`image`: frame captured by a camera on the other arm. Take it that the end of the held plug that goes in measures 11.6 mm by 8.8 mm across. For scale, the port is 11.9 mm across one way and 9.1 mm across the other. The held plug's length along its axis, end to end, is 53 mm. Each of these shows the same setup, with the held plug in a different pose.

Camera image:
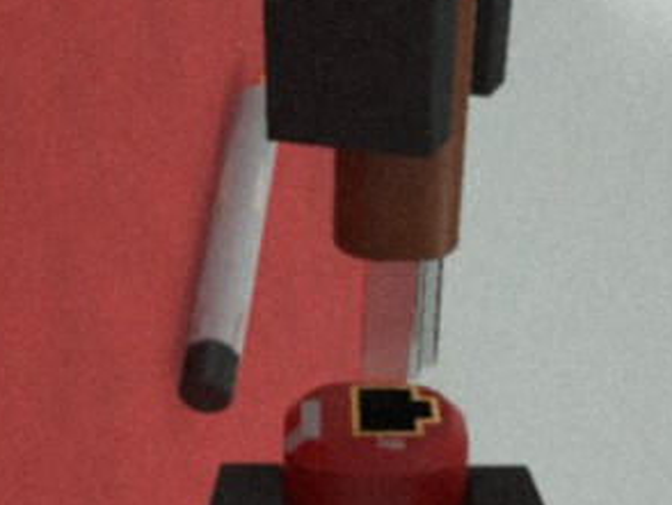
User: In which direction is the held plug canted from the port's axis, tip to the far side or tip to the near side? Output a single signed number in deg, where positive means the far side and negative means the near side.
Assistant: 0
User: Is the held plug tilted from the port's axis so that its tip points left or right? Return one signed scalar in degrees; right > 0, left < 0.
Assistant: 0
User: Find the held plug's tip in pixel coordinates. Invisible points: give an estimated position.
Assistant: [389, 358]
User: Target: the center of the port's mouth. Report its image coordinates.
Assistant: [386, 409]

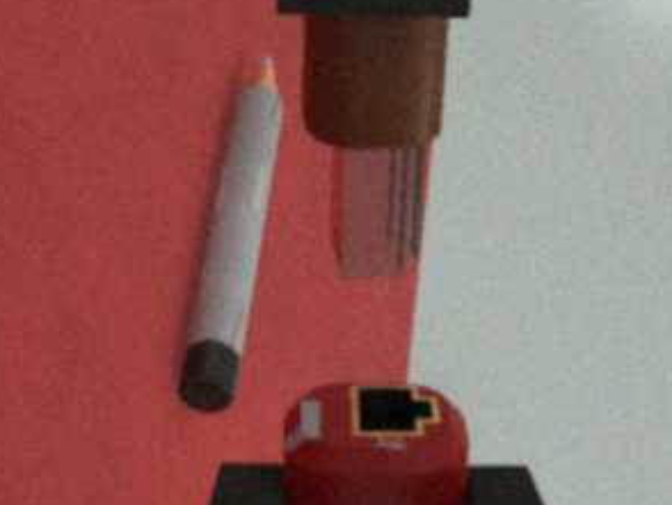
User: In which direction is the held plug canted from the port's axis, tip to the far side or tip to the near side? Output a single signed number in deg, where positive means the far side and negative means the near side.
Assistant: +2
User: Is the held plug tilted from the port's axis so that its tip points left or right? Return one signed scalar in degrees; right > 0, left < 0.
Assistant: -1
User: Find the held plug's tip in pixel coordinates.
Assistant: [364, 258]
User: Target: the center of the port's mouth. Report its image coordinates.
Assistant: [386, 409]

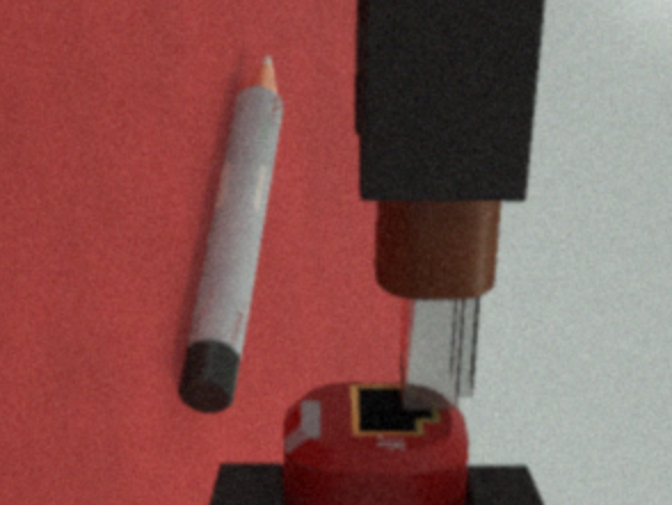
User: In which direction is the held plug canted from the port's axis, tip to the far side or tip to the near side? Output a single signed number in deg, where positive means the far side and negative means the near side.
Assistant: 0
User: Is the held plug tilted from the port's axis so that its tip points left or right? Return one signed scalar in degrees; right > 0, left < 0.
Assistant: 0
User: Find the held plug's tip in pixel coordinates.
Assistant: [427, 389]
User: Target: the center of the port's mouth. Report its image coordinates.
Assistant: [386, 409]

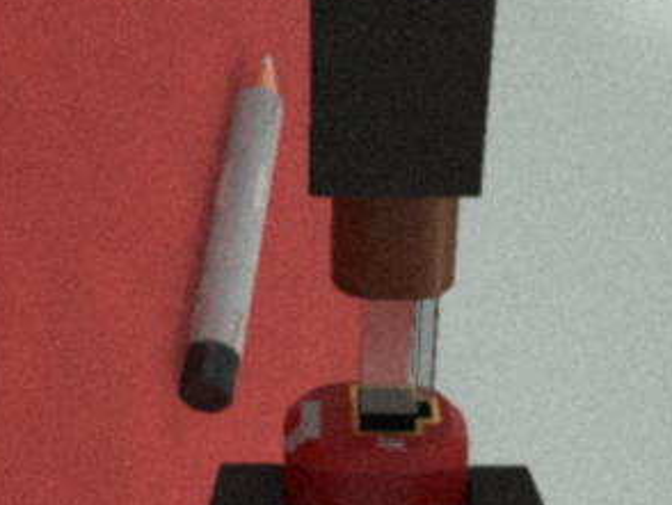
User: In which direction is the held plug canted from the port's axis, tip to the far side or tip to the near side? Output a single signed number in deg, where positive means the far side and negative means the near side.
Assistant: 0
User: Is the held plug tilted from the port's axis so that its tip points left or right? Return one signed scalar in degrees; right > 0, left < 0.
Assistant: 0
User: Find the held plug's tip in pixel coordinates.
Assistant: [386, 392]
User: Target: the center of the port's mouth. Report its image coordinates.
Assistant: [386, 409]

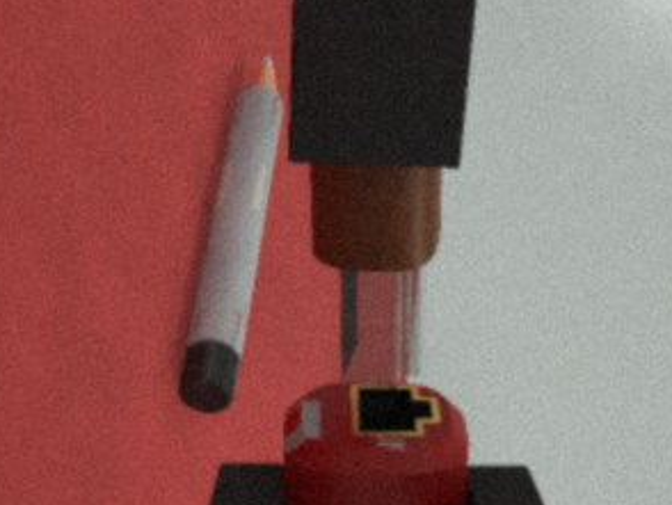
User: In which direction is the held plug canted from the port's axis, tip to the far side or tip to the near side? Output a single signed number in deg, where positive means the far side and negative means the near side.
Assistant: +1
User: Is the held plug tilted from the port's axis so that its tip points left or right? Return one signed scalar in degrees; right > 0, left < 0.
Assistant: +2
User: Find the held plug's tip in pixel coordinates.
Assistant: [376, 365]
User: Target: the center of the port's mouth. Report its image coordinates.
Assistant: [386, 409]

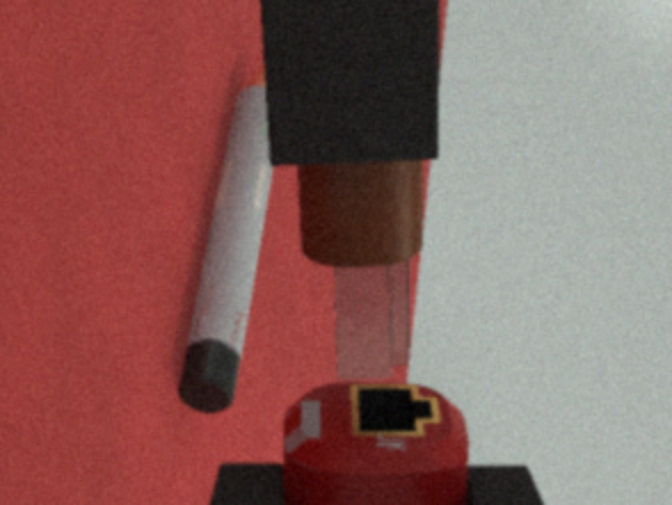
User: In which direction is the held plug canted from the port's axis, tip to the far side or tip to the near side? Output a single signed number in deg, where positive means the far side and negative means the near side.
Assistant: 0
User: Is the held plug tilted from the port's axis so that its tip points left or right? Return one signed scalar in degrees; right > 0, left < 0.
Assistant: +3
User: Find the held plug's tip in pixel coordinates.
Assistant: [363, 359]
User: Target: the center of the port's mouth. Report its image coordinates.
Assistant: [386, 409]

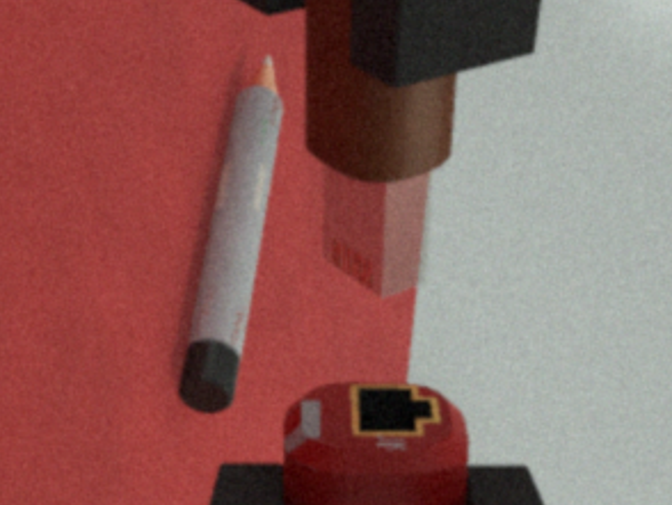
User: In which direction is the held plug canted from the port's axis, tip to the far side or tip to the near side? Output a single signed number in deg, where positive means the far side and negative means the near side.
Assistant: +7
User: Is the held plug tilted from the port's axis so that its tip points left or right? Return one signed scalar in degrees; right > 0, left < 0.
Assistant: 0
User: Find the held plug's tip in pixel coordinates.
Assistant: [373, 271]
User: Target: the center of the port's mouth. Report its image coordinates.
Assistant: [386, 409]

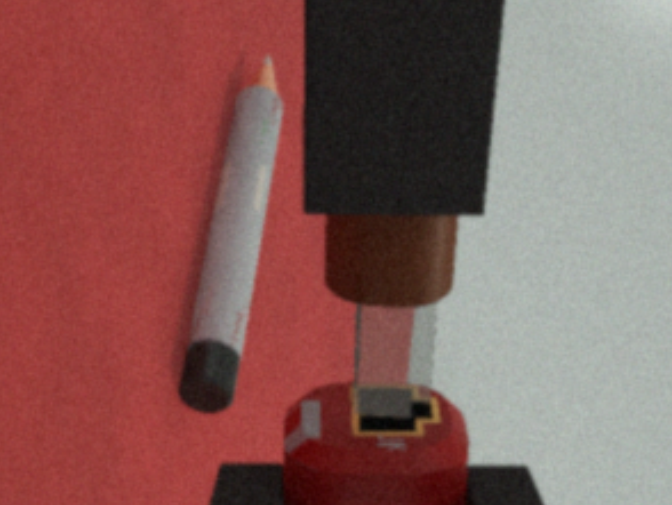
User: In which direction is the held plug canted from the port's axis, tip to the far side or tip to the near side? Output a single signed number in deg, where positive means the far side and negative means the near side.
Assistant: +6
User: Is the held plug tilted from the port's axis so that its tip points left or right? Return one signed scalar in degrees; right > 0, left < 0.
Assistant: -1
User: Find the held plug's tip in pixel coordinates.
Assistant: [383, 390]
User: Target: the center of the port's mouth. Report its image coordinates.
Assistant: [386, 409]
